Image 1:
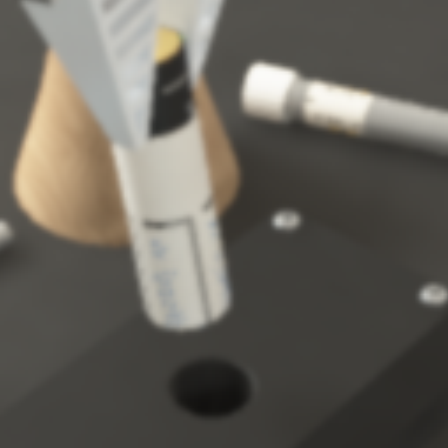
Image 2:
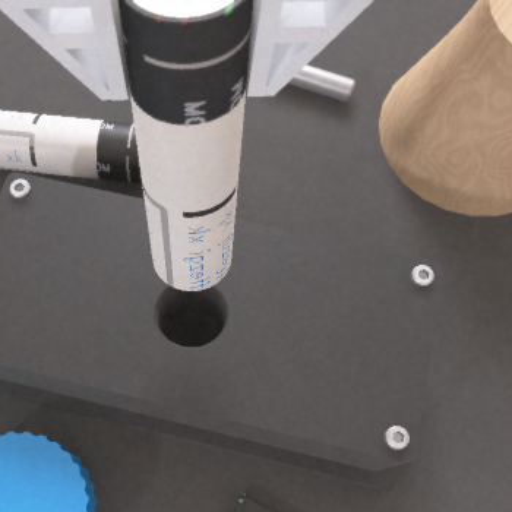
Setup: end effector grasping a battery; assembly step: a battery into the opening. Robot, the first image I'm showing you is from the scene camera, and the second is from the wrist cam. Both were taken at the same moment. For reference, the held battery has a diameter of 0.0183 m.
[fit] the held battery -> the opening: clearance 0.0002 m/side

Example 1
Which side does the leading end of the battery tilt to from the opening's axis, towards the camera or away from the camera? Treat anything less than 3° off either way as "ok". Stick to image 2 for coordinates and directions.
towards
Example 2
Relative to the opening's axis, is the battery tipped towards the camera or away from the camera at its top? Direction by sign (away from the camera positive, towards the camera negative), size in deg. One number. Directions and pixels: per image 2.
9
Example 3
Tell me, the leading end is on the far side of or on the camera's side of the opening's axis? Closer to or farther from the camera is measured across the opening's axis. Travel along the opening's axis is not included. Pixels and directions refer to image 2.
far side
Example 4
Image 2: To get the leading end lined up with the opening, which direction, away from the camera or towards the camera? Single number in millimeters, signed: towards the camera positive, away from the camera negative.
5.8
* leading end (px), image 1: (188, 304)
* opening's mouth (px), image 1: (212, 386)
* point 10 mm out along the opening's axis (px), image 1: (212, 352)
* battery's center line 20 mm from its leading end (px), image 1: (174, 229)
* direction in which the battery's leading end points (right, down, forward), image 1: [0.16, 0.87, 0.47]
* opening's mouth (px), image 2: (191, 313)
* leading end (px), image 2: (191, 258)
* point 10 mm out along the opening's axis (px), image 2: (191, 299)
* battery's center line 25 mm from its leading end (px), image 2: (190, 184)
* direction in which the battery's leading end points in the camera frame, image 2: [0.03, 0.40, 0.92]
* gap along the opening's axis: 21.5 mm
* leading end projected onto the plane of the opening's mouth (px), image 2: (192, 292)
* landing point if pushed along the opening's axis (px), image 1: (189, 378)
